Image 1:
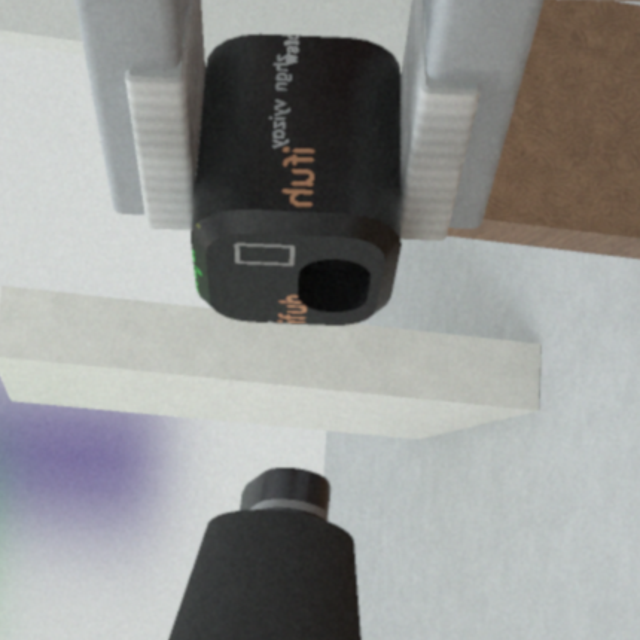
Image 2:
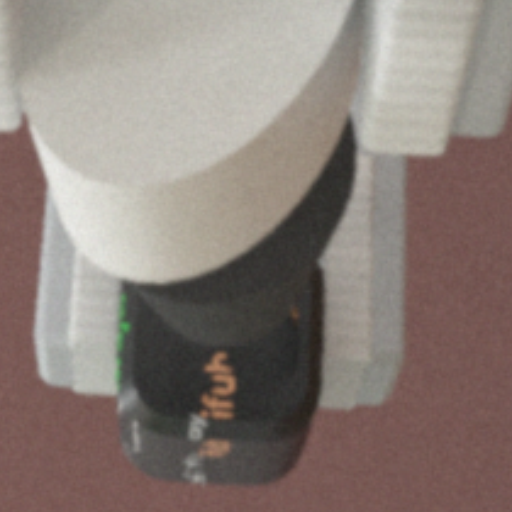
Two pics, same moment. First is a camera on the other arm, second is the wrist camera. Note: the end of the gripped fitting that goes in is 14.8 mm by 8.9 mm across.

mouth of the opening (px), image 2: (262, 334)
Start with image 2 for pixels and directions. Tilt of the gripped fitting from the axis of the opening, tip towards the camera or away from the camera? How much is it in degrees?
towards, 0.9°
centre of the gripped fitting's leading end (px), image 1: (286, 485)
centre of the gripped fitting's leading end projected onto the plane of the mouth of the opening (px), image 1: (294, 293)
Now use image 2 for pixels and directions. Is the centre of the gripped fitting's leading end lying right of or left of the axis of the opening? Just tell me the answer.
left
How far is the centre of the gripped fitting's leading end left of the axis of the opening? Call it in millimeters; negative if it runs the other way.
+4.9
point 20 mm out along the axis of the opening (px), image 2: (271, 288)
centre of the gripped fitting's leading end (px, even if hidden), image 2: (231, 285)
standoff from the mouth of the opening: 27.3 mm
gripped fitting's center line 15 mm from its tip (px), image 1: (271, 604)
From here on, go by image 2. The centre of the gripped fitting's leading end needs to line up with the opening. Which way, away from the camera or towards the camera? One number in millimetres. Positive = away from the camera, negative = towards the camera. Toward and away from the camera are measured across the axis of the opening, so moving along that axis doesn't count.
+2.9
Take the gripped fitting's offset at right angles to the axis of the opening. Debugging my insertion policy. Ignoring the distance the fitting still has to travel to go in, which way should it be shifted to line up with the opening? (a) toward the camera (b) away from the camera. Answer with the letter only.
b
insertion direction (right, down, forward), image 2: [0.00, 0.33, 0.95]
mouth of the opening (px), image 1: (333, 286)
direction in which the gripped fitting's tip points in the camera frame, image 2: [0.08, 0.35, 0.93]
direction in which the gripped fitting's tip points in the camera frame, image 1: [0.13, -0.87, 0.48]
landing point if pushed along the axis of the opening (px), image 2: (222, 349)
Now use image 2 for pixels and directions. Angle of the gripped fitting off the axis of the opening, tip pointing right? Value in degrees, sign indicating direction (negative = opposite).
+4.9
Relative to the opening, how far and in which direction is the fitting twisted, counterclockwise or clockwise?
It's twisted 22.6° clockwise.
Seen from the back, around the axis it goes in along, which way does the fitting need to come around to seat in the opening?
Counterclockwise
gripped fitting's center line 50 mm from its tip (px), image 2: (209, 110)
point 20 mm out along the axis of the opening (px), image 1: (329, 426)
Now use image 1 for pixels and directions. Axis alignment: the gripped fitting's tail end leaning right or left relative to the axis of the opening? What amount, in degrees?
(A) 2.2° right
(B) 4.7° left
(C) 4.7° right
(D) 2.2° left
B
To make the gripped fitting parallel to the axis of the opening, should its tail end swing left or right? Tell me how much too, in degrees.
right, 4.7°
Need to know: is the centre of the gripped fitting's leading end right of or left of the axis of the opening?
left
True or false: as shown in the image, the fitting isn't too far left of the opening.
False
